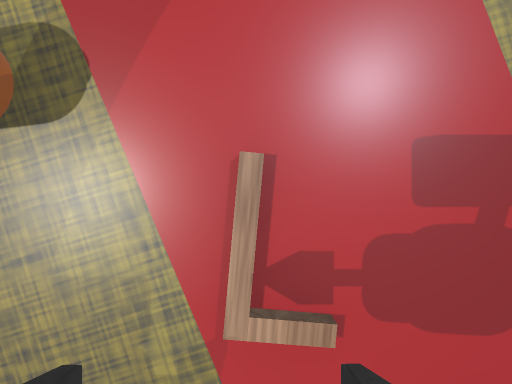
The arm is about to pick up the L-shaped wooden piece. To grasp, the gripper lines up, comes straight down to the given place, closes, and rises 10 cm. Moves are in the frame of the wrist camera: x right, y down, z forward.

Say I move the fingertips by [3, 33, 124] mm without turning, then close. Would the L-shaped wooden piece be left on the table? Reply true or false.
true
